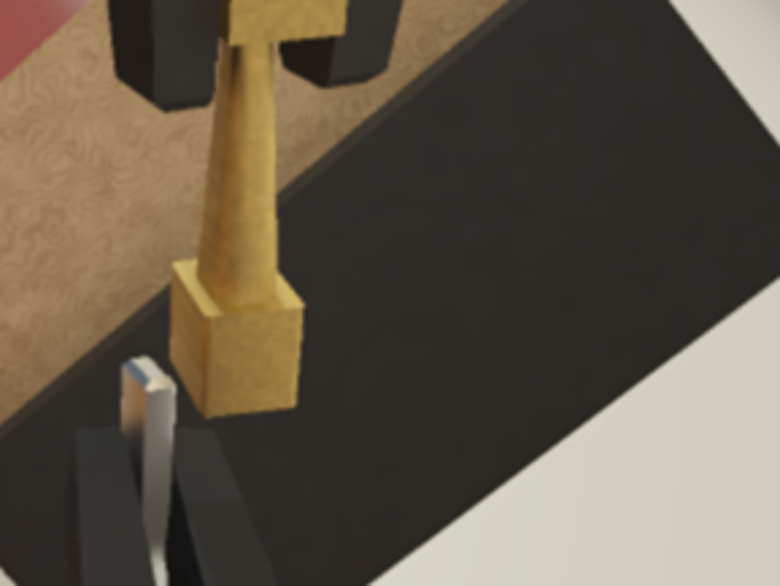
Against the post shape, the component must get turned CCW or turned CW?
CCW
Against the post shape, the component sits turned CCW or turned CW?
CW
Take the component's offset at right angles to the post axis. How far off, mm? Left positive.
-8 mm
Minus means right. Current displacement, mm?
-8 mm
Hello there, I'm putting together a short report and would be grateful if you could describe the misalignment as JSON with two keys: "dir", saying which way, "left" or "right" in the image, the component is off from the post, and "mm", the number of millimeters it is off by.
{"dir": "right", "mm": 8}
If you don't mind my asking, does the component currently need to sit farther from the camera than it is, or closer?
farther
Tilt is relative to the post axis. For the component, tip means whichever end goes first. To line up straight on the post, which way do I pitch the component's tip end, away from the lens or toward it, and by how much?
Toward the lens, 4°
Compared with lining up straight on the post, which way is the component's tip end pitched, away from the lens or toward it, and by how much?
Away from the lens, 4°
